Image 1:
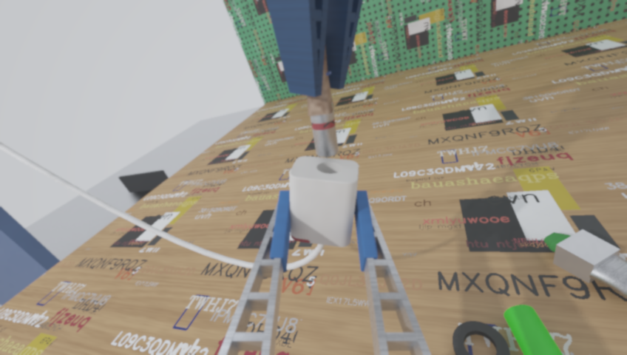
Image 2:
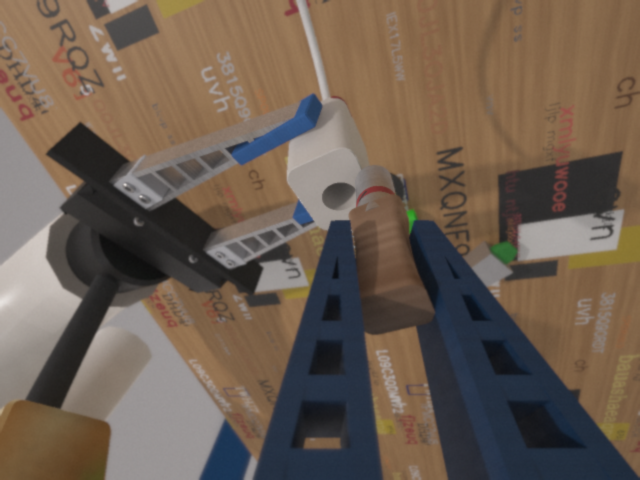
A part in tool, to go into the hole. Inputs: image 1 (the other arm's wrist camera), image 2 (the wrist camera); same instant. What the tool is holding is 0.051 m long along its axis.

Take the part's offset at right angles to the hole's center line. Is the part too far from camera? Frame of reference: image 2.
No
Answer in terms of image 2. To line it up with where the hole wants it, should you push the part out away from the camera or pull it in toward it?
Push out
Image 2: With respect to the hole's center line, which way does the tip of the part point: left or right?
right
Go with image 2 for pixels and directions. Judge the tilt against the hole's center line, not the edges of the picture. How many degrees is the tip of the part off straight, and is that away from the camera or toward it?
10°, away from the camera
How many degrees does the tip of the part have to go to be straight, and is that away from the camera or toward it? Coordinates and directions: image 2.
10°, toward the camera
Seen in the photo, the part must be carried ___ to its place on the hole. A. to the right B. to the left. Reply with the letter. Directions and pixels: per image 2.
B
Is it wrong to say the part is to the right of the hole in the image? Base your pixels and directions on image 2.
No
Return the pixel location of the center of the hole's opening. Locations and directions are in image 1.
[329, 167]
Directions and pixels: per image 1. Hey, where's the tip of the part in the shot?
[327, 152]
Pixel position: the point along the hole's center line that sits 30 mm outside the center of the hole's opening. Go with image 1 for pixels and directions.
[333, 100]
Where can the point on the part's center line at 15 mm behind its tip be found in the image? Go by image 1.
[323, 122]
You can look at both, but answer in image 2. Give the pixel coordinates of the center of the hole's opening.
[339, 197]
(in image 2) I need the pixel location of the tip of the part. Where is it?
[373, 181]
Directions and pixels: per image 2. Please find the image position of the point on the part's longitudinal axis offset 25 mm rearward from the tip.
[380, 229]
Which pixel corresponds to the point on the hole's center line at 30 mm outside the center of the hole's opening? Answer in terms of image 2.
[347, 270]
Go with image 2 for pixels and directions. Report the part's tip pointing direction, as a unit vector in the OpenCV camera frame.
[0.07, -0.62, 0.78]
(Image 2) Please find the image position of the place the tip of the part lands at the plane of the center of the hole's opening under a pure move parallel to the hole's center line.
[372, 177]
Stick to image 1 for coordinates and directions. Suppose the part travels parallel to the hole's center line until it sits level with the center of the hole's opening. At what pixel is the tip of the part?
[327, 156]
